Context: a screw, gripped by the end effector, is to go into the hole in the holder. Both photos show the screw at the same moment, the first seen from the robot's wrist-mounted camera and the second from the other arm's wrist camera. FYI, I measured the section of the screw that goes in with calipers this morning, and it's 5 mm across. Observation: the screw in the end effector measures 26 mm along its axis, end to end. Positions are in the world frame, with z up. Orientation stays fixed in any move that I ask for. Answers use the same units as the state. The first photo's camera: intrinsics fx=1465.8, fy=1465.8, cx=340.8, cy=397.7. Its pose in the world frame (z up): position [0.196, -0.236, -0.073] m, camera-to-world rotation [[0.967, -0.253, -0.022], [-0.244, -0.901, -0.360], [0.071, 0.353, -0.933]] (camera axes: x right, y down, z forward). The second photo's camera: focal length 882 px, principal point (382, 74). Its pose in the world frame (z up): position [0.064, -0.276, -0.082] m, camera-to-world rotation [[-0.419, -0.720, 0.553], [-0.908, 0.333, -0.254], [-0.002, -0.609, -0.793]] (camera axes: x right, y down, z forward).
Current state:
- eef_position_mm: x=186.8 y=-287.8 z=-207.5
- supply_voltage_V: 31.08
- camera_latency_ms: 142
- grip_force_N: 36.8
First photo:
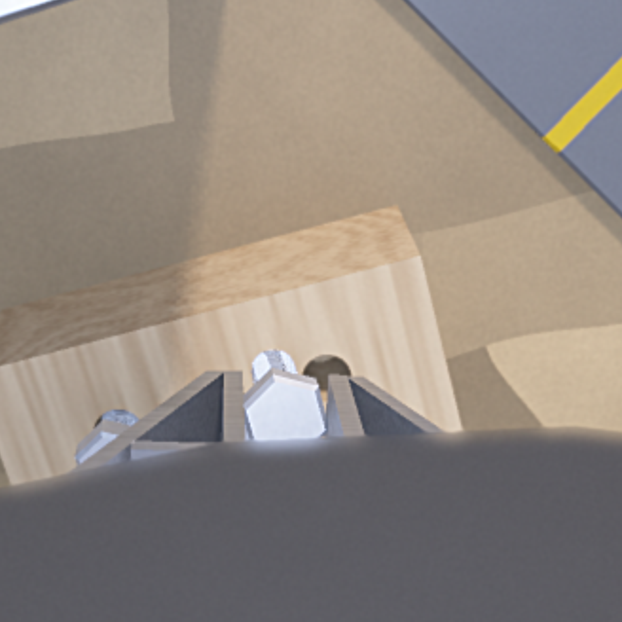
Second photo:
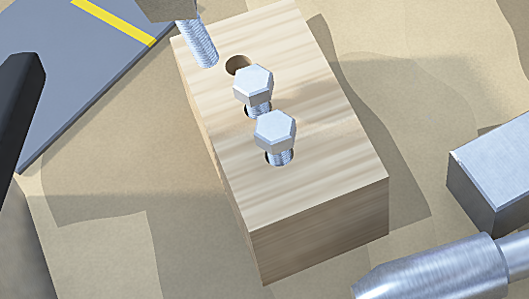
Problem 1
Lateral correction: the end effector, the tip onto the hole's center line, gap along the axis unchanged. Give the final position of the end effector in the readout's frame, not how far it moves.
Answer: x=192.1 y=-294.7 z=-207.5
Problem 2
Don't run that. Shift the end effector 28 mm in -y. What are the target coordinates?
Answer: x=186.8 y=-315.8 z=-207.5
